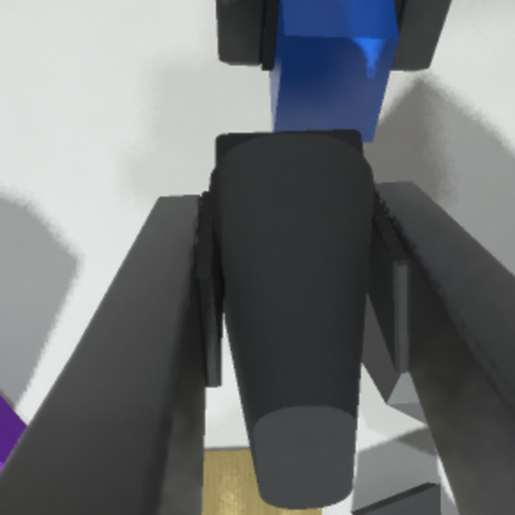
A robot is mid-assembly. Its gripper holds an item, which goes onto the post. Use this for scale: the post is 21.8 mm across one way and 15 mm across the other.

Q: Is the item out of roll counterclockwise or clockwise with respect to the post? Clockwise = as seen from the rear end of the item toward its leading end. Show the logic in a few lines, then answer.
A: Across its leading end, its midline runs from (221, 201) to (358, 195)
Matched to the post, that would run from (221, 196) to (357, 200)
So it's rolled about 6° counterclockwise
So: counterclockwise

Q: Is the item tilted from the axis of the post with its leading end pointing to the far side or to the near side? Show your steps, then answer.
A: Leading end at (290, 198)
30 mm back along its center line: (300, 378)
If it were straight, that would be at (301, 395)
The difference has a component of 14.3 px to the near side
At about 3.21 px/mm, that's 14.3 / 3.21 = 4.5 mm
Its rear end leans asin(4.5 / 30) = 9° that way, so its leading end points to the far side
So: far side

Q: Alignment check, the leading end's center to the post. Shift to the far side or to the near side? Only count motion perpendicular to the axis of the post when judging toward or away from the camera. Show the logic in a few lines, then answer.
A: Leading end at (290, 198), post at (331, 93)
Gap along the axis ≈ 12.5 mm
Pushed straight on, it lands at (285, 126)
Its miss has a component of 29.9 px to the far side
Scale that way ≈ 4.54 px/mm
Offset = 29.9 / 4.54 = 6.6 mm
So: near side

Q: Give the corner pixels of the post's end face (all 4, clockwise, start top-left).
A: (284, 35), (398, 39), (372, 142), (272, 140)

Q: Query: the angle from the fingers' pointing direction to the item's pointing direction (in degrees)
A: 32°

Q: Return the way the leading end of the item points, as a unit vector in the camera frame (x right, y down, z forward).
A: [-0.07, -0.83, 0.55]

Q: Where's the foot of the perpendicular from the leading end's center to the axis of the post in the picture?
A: (337, 167)
